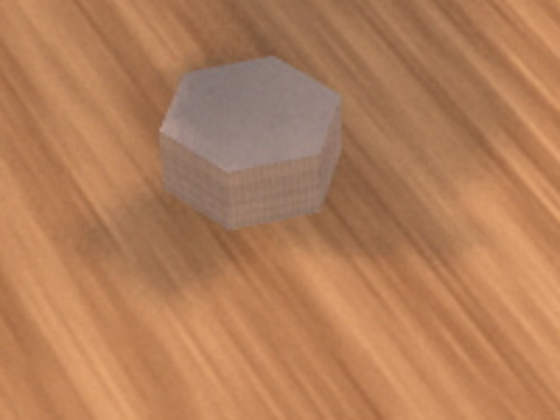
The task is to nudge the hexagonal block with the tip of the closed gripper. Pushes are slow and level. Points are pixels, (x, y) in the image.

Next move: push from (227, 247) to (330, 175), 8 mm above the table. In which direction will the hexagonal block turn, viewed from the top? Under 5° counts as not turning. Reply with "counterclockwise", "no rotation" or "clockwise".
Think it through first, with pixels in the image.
In the image, it goes mostly right.
The center of mass is at (251, 141). Projected to the push's height, it's at (251, 146).
The push's line passes below the center of mass.
Pushing right, below the center of mass, turns it counterclockwise.
Answer: counterclockwise
